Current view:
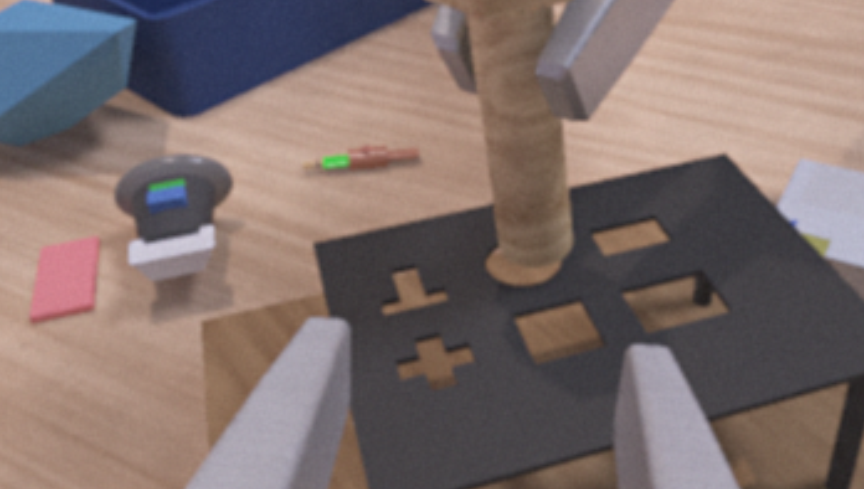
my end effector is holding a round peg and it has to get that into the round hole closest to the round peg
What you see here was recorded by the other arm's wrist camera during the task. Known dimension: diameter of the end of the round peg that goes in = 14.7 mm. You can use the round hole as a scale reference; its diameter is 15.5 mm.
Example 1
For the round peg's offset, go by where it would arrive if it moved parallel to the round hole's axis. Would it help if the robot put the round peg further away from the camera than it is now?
Yes

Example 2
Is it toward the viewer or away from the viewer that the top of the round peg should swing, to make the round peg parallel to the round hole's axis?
away

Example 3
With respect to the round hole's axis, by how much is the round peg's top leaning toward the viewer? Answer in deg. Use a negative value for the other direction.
3

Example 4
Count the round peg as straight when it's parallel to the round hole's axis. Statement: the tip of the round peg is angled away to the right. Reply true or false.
true

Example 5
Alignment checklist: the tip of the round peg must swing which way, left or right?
left

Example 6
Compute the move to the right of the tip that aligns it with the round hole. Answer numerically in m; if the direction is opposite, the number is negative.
-0.0027

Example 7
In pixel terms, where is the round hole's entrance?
(523, 259)

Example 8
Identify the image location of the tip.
(535, 242)

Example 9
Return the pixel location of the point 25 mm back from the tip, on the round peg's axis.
(524, 142)

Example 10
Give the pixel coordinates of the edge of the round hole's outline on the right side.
(560, 258)

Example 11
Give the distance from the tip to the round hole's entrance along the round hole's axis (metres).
0.0055

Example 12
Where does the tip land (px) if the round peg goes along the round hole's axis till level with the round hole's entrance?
(536, 263)

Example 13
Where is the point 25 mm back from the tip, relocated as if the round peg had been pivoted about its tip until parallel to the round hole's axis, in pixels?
(532, 138)
